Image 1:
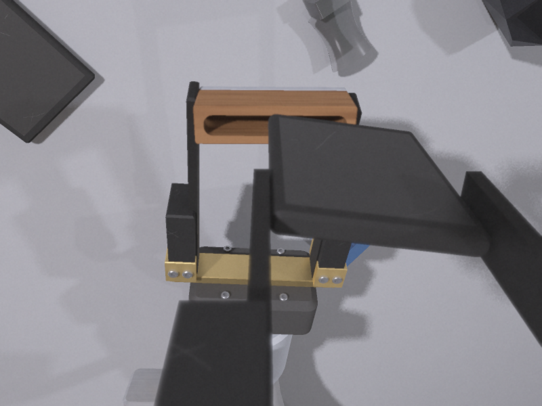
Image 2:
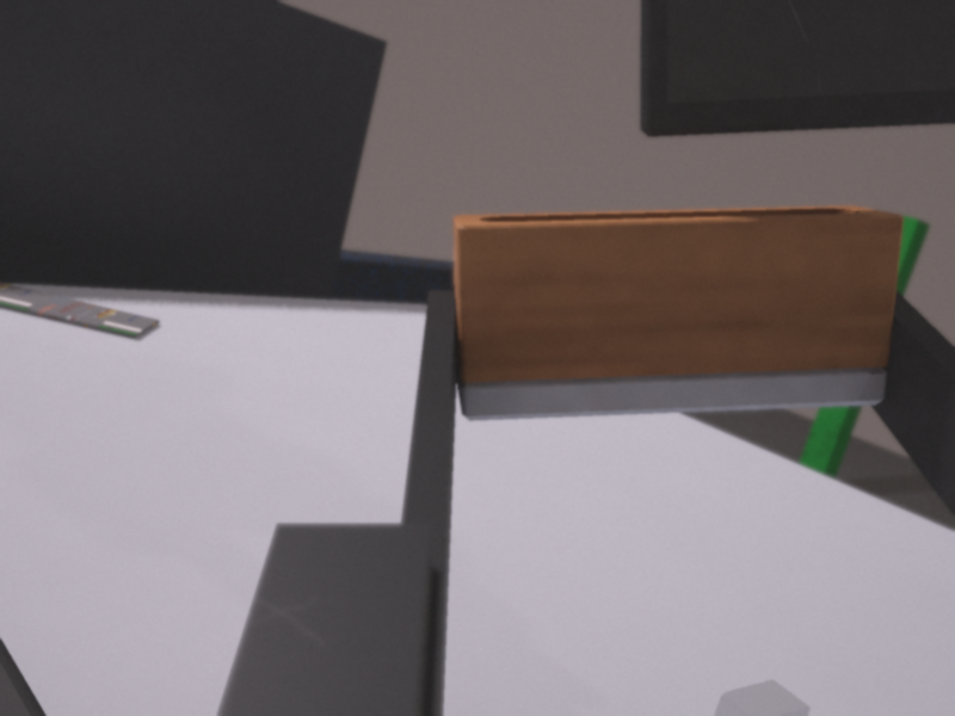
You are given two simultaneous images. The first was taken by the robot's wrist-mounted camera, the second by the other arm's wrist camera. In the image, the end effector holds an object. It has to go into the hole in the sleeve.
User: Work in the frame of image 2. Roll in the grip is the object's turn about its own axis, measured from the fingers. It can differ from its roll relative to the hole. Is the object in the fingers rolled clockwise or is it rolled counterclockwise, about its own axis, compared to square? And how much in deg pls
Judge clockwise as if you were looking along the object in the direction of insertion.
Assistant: clockwise, 7 deg
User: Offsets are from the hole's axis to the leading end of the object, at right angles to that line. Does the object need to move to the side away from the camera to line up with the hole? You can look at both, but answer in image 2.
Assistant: No
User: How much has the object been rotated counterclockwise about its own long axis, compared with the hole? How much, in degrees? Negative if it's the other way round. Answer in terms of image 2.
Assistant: -7
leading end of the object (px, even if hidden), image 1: (341, 130)
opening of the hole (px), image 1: (275, 125)
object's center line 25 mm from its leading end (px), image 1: (350, 155)
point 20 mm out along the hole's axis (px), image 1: (277, 144)
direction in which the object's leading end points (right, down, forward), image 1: [-0.01, -0.47, 0.88]
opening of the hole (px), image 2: (670, 214)
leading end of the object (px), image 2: (825, 129)
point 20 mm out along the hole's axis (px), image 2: (675, 79)
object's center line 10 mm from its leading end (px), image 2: (829, 61)
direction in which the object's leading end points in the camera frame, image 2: [0.04, 0.97, 0.25]
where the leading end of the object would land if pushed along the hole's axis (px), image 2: (819, 209)
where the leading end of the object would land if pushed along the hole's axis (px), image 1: (336, 119)
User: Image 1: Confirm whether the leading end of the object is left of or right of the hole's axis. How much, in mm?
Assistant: right, 24.6 mm
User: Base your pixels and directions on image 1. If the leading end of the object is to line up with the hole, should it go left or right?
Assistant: left
